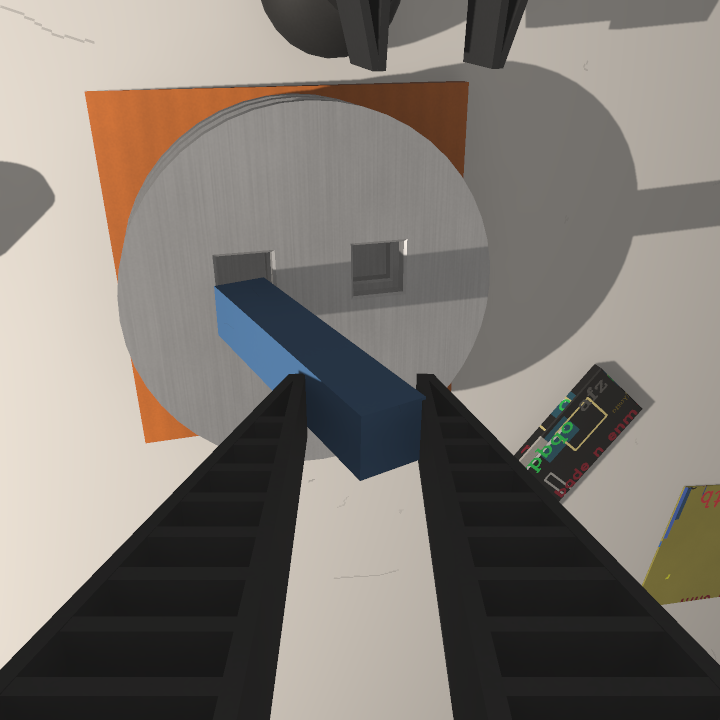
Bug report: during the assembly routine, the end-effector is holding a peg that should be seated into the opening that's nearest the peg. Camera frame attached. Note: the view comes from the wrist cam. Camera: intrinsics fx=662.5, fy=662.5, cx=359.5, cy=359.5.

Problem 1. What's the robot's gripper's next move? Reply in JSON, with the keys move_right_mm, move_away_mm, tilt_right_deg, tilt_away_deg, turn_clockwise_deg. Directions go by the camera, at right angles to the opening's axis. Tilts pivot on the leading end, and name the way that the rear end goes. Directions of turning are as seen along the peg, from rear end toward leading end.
{"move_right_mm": 4.0, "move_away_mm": -5.2, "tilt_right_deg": -15, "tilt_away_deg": -5, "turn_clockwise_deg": -1}
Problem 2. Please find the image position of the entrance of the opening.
(246, 281)
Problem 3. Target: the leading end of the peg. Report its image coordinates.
(241, 306)
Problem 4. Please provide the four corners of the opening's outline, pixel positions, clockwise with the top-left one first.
(215, 257), (272, 252), (275, 304), (221, 310)
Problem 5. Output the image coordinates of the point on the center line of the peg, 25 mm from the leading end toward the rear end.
(274, 334)
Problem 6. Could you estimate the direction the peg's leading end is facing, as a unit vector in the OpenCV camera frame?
[-0.52, -0.39, 0.76]
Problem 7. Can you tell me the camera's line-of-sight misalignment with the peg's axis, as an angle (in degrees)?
30
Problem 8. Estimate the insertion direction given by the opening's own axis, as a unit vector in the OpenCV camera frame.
[-0.26, -0.41, 0.87]
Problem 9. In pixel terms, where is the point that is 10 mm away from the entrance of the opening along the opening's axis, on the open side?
(249, 291)
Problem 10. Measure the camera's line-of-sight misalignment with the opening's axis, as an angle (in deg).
19
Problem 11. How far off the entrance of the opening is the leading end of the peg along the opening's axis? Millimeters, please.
5.7 mm
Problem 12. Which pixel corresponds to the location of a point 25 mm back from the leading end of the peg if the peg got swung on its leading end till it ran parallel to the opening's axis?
(250, 336)
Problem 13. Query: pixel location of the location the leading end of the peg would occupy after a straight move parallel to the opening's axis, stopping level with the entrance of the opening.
(239, 300)
